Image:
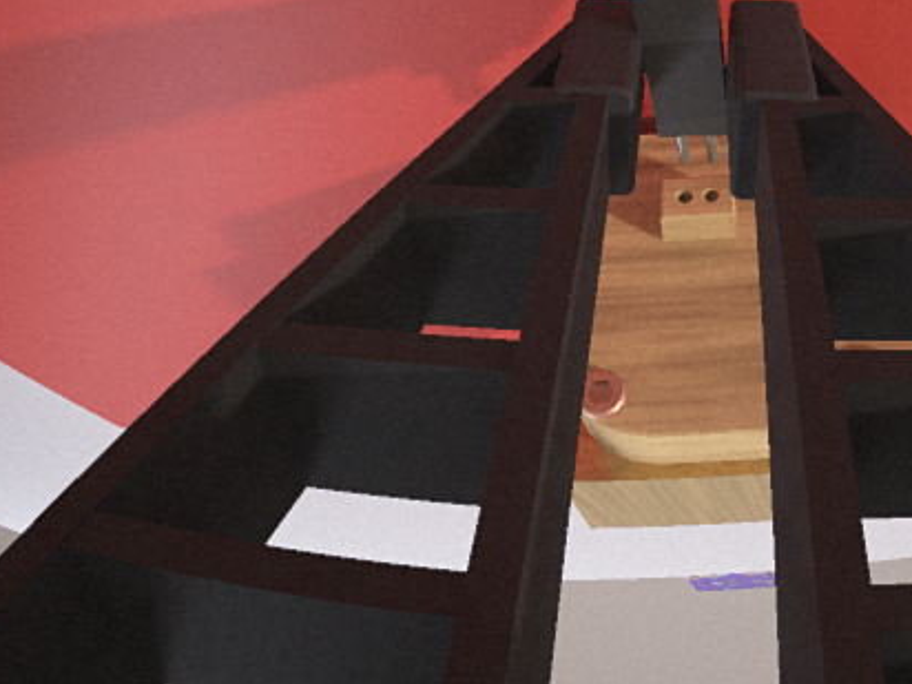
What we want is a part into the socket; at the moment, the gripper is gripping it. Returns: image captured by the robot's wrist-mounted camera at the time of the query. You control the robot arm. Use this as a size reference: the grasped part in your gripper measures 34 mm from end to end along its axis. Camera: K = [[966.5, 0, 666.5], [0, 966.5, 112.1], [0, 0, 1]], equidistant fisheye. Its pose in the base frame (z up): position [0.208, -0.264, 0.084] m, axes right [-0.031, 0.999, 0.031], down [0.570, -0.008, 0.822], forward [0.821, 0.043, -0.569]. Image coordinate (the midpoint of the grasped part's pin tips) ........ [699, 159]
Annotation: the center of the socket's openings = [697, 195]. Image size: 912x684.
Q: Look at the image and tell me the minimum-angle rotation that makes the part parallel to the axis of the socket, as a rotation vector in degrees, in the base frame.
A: [0, 0, -3]
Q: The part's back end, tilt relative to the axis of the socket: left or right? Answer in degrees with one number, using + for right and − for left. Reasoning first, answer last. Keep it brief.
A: Leading end at [699, 159]
20 mm back along its center line: [685, 60]
If it were straight, that would be at [695, 59]
The difference has a component of 10.1 px left
At about 9.47 px/mm, that's 10.1 / 9.47 = 1.1 mm
Its back end leans asin(1.1 / 20) = 3° that way, so its leading end points right
So: -3
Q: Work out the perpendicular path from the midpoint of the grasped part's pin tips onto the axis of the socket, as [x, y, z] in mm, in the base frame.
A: [0.0, -0.4, -0.7]
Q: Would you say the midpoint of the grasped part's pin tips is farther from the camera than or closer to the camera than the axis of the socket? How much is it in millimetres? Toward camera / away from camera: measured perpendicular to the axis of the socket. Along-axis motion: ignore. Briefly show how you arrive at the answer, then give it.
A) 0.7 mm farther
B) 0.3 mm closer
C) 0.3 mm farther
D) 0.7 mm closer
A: Leading end at [699, 159], socket at [697, 195]
Gap along the axis ≈ 10.2 mm
Pushed straight in, it lands at [701, 199]
Its miss has a component of 4.3 px closer to the camera
Scale that way ≈ 6.6 px/mm
Offset = 4.3 / 6.6 = 0.7 mm
So: D
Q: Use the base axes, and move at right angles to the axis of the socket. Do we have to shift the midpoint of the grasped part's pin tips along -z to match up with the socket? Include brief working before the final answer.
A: Move right ≈ -0.4 mm, along [-0.08, 1.00, 0.01]
Move farther from the camera ≈ 0.6 mm, along [0.00, 0.01, -1.00]
z: -0.4 × 0.01 + 0.6 × -1.0 = -0.6 mm
So: yes
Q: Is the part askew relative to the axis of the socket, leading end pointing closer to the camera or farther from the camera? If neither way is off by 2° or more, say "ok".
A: ok
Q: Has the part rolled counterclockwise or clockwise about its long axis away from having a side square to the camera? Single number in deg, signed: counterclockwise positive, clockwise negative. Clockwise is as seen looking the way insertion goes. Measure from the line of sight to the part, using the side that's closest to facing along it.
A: -8
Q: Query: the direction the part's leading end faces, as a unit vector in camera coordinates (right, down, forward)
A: [0.10, 0.56, 0.82]
